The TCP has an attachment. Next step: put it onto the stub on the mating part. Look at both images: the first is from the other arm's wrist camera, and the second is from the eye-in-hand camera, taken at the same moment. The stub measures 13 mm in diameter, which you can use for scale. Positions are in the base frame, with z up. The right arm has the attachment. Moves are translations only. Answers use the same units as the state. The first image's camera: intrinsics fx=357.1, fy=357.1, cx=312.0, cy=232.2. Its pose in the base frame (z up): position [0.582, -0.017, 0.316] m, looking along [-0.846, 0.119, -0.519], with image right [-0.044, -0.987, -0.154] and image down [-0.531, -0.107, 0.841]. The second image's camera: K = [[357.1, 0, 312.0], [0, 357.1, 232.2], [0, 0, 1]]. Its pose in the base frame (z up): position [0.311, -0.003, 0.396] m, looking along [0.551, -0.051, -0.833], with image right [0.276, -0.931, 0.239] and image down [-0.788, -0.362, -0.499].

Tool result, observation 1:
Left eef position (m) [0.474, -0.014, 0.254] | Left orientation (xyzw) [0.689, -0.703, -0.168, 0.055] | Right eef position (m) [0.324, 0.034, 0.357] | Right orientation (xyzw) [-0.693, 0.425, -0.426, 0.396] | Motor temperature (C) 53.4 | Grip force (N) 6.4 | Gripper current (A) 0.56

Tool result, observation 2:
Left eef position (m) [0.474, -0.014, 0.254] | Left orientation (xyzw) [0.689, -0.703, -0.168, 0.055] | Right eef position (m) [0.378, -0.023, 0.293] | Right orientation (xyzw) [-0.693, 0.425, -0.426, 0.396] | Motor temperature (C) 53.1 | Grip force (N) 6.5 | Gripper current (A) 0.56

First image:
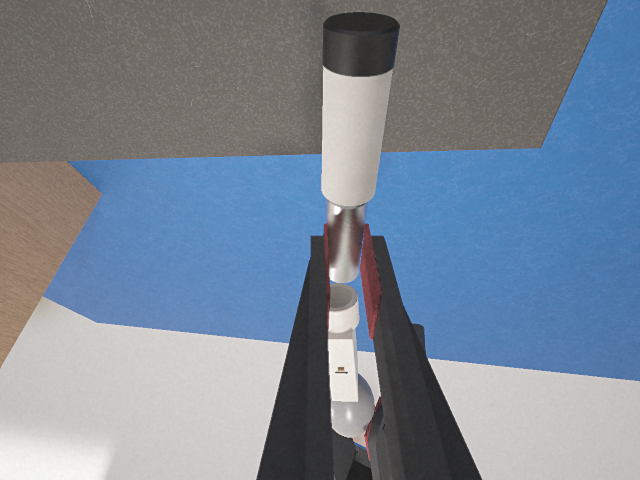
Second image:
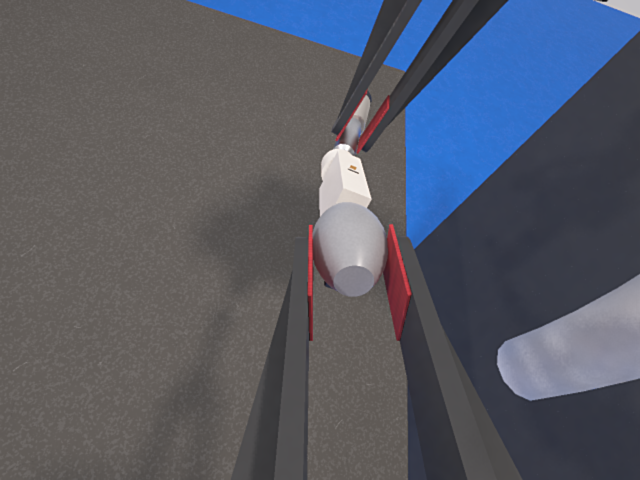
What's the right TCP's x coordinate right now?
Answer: 0.378 m
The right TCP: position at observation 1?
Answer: [0.324, 0.034, 0.357]
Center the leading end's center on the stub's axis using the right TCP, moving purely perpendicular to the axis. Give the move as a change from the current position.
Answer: [0.000, -0.001, -0.002]
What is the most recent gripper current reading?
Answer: 0.56 A
